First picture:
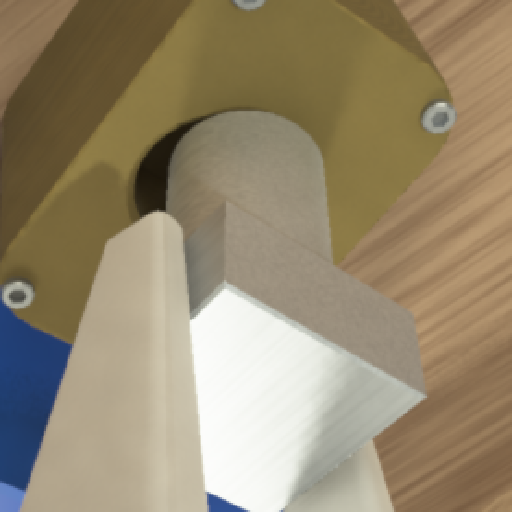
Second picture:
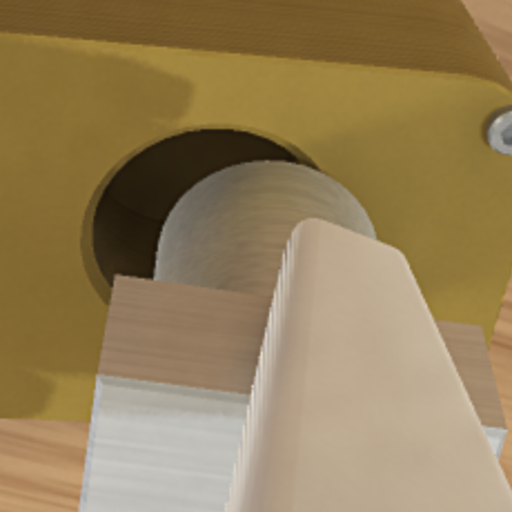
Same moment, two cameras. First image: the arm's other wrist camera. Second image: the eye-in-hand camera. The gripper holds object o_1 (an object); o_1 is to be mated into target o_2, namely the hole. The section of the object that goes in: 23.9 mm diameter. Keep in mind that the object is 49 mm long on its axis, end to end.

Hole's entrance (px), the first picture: (215, 192)
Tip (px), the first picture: (246, 174)
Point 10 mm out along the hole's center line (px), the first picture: (224, 227)
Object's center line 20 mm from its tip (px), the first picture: (247, 259)
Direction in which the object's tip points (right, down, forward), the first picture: [0.00, -0.64, 0.77]
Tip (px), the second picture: (268, 260)
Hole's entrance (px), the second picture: (211, 237)
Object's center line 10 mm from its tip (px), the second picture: (268, 308)
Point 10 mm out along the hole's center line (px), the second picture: (222, 290)
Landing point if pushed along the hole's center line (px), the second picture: (265, 249)
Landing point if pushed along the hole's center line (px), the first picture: (244, 167)
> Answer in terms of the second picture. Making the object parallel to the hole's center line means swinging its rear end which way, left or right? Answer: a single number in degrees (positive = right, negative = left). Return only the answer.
+7.2
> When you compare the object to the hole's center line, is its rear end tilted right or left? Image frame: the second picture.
Left
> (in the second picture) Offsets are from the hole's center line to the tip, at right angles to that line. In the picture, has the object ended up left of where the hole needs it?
No
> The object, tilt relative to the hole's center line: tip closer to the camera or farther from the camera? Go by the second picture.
Farther
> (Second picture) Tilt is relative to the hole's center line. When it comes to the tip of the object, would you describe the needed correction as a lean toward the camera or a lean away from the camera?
Toward
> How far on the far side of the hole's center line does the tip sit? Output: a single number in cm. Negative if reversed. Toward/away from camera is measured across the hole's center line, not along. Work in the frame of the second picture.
+0.32
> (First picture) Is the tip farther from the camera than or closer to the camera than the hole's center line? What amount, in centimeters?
0.31 cm closer
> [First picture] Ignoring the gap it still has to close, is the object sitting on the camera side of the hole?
Yes
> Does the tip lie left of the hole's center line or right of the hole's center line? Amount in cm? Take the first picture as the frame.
0.54 cm right
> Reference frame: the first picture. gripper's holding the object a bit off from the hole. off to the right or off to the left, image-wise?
to the right
